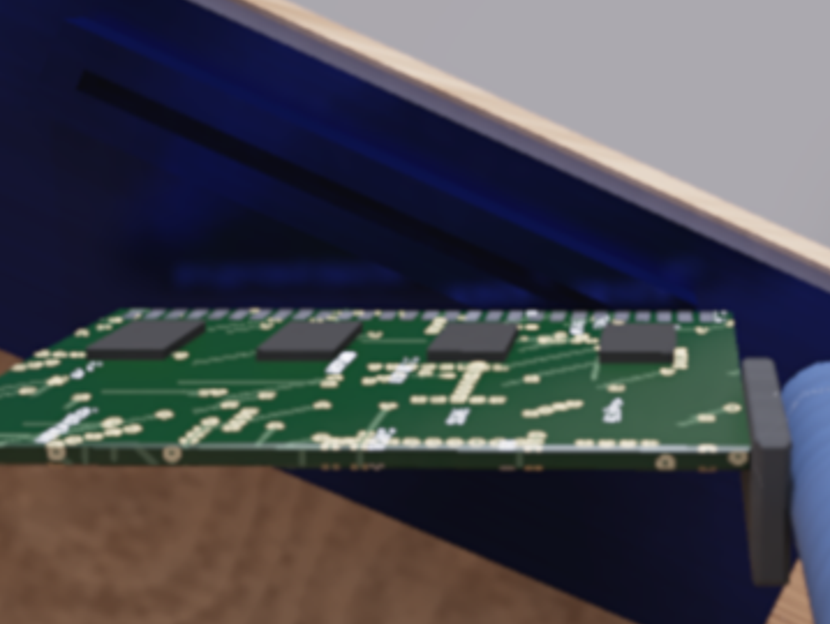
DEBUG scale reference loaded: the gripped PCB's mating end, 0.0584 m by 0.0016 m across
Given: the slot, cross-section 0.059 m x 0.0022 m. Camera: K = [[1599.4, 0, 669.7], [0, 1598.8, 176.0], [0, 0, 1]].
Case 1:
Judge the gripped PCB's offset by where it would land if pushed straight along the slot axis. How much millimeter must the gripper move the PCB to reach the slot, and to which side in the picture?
6 mm to the left
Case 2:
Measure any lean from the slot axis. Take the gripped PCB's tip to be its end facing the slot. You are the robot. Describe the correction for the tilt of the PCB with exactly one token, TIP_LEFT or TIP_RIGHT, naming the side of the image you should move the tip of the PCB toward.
TIP_LEFT
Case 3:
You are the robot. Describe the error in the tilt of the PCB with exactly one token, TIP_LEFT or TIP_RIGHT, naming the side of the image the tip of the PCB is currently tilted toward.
TIP_RIGHT
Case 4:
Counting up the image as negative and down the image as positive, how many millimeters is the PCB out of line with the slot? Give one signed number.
+10 mm
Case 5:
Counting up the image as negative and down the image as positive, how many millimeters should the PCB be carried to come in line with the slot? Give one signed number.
-10 mm
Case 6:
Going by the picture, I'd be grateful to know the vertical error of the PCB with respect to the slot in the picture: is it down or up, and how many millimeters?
Down, 10 mm
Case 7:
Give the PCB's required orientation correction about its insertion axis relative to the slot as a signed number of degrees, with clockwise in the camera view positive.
25°
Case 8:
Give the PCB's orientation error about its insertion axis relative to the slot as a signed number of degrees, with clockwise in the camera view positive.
-25°
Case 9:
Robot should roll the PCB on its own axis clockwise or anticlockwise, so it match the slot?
clockwise
